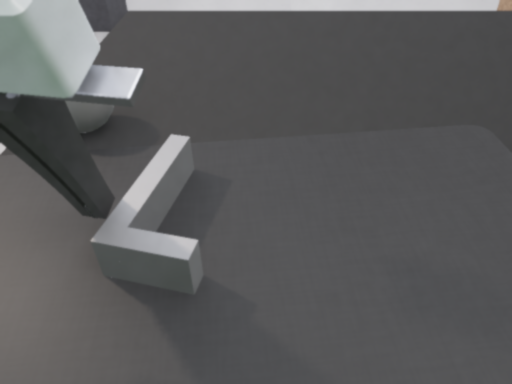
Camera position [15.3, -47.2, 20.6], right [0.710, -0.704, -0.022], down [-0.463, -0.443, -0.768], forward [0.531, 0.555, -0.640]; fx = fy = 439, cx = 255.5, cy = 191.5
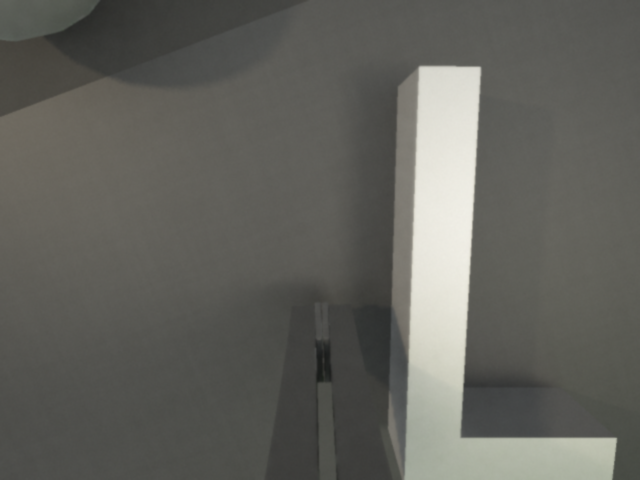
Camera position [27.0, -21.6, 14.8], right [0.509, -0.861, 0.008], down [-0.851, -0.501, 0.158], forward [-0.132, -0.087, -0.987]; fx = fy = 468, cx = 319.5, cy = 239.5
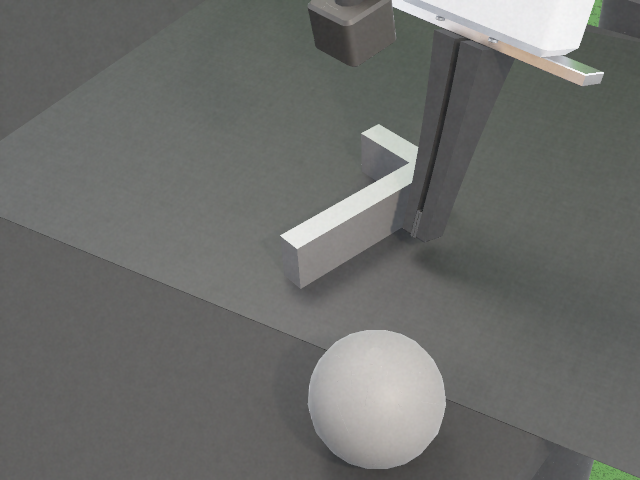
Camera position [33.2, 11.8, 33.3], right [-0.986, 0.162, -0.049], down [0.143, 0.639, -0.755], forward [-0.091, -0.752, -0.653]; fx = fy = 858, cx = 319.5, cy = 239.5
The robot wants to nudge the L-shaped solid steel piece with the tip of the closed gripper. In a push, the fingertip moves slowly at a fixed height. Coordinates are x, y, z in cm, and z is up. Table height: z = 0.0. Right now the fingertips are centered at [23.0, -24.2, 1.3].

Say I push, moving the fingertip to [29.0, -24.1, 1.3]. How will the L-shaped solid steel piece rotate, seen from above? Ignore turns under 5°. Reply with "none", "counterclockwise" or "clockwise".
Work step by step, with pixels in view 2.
The push goes from [322, 323] to [425, 147].
In view 2, it goes mostly up.
The center of mass is at [451, 323].
The push's line passes left of the center of mass.
Pushing up, left of the center of mass, turns it clockwise.
Answer: clockwise
